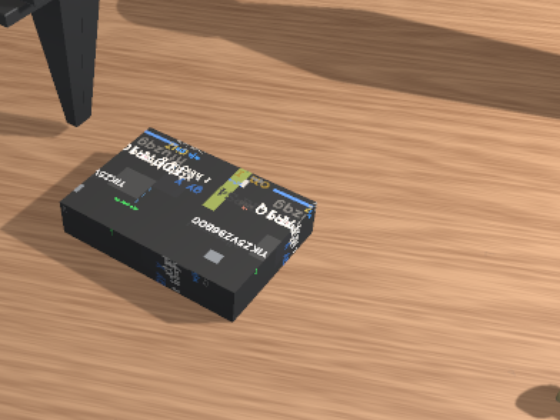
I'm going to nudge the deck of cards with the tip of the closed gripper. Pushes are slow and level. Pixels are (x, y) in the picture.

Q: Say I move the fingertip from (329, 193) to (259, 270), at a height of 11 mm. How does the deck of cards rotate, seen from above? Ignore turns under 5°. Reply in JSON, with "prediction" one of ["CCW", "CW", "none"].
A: {"prediction": "CW"}
